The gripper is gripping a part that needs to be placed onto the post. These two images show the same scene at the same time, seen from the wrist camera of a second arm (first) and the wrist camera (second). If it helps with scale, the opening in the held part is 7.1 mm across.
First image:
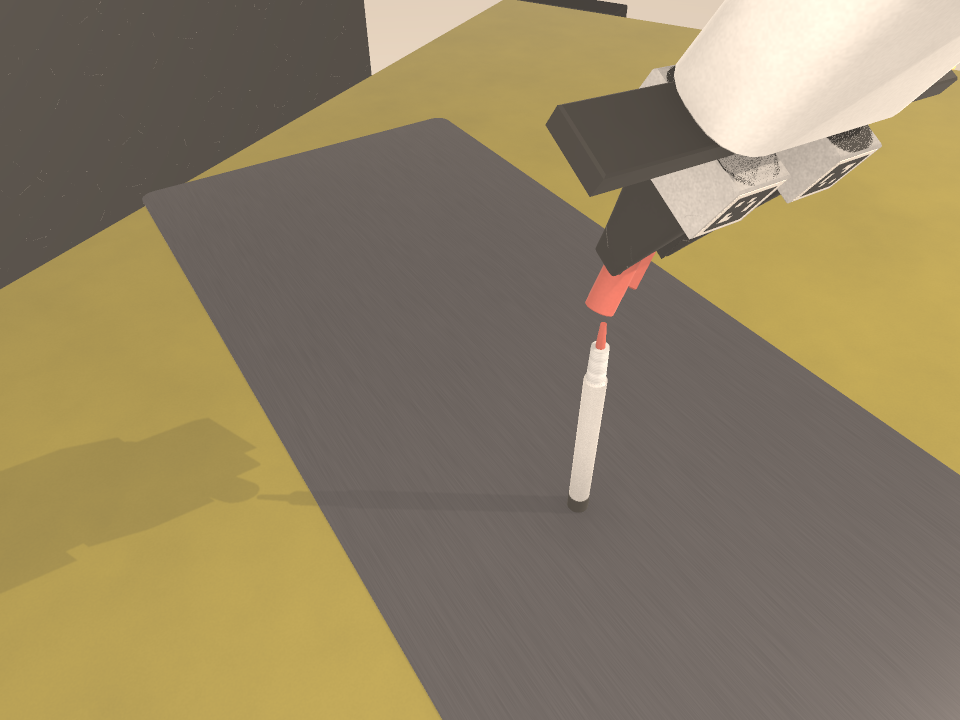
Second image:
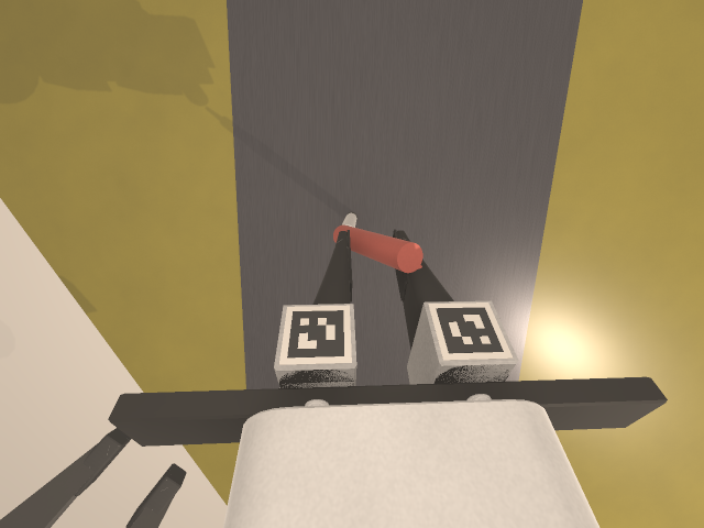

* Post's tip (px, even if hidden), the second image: [344, 239]
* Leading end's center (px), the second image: [342, 235]
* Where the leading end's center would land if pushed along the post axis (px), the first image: [597, 320]
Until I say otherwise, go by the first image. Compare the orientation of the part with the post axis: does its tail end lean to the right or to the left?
Right
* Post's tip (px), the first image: [603, 323]
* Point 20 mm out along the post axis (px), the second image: [340, 248]
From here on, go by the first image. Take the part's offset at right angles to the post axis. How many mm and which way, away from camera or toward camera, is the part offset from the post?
1.4 mm away from the camera.
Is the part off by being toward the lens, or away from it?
Away from the lens, 1.4 mm.
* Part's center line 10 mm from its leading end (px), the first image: [614, 279]
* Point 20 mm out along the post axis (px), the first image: [611, 267]
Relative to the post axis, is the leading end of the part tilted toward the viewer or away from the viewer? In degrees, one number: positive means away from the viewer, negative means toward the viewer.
-22
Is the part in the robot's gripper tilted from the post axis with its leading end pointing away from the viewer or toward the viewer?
Toward
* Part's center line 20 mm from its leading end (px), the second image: [364, 242]
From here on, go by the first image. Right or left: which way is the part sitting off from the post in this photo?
left
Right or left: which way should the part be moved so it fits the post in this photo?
right
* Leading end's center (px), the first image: [598, 309]
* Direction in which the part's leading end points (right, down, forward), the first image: [-0.38, 0.84, 0.38]
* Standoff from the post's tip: 4.1 mm
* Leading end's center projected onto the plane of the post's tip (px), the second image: [343, 234]
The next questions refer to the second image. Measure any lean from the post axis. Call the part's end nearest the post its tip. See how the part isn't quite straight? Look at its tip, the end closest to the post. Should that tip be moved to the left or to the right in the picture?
Right
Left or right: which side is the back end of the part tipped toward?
Right
